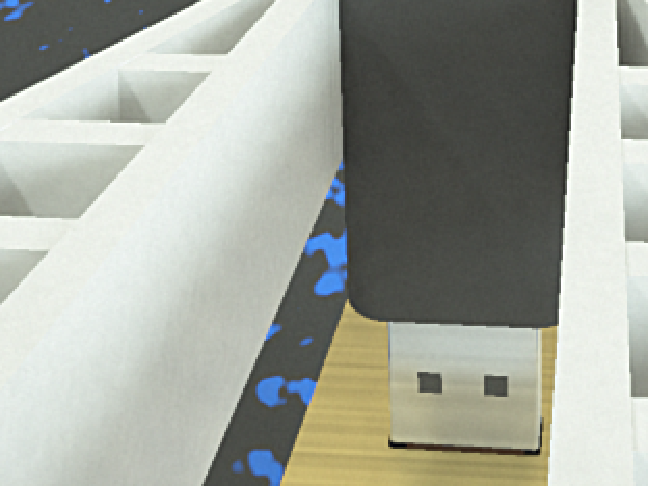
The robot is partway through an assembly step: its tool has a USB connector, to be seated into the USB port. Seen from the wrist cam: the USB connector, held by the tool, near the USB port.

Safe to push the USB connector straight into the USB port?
Yes. It's lined up and straight, so guide it straight in.
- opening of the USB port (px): (466, 431)
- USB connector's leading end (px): (467, 428)
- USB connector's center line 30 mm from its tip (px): (462, 83)
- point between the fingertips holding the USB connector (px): (468, 38)
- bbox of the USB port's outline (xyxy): [386, 407, 543, 456]
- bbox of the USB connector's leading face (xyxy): [390, 406, 541, 452]
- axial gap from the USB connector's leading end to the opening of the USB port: 0.2 mm
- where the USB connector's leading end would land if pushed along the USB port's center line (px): (467, 430)
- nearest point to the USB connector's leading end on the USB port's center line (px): (466, 429)
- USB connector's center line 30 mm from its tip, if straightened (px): (463, 83)
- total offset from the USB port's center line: 0.0 mm
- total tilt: 0°
